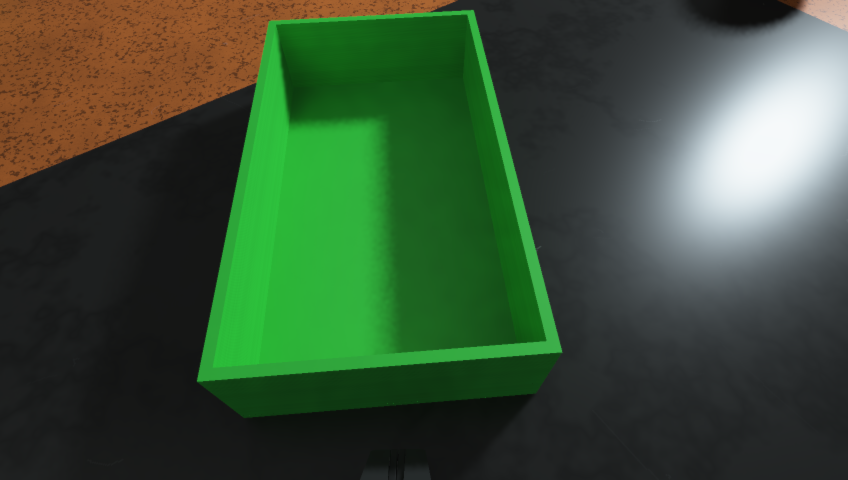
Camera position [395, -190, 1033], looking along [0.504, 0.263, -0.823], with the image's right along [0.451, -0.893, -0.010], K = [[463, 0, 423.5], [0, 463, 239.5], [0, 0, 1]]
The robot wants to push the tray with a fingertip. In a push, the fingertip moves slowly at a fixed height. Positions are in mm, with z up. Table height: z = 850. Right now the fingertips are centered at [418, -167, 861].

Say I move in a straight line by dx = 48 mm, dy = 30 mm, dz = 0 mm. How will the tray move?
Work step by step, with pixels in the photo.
The push goes from [398, 453] to [390, 306].
In the photo, it goes mostly up.
The center of mass is at [381, 186]. Projected to the push's height, it's at [382, 191].
The push's line passes through the center of mass.
Pushing up, through the center of mass, slides it with almost no turn.
Answer: It slides along with almost no turn.
